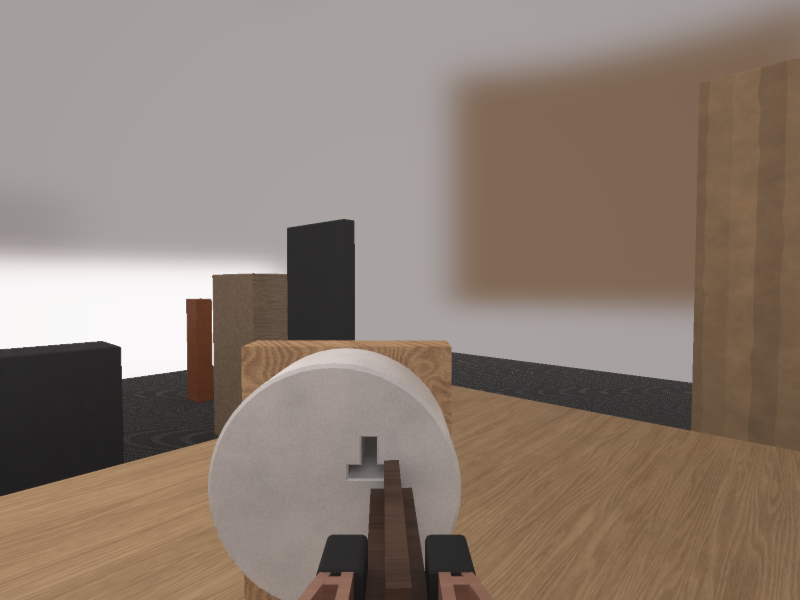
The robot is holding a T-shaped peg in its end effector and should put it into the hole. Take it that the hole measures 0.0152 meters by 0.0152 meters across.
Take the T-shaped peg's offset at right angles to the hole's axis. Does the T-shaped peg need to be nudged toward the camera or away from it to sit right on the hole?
Toward it
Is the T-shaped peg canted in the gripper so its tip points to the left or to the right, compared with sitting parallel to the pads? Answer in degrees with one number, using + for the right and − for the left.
-3
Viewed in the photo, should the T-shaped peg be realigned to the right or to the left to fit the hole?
Left
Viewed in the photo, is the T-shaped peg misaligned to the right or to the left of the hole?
Right
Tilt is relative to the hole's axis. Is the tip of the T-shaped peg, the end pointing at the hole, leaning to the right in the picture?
No
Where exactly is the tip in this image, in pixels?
(391, 480)
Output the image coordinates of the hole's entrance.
(369, 458)
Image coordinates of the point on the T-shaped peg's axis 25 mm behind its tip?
(393, 518)
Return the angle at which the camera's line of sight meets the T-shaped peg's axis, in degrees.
25
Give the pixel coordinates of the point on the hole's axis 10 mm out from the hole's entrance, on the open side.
(367, 470)
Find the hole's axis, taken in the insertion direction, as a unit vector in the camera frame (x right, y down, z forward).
[0.00, -0.04, 1.00]
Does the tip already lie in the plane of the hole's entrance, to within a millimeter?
yes
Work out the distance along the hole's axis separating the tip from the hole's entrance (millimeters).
0.5
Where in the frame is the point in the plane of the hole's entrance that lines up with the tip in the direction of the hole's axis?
(391, 480)
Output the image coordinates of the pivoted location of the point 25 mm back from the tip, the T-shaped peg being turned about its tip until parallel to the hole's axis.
(389, 518)
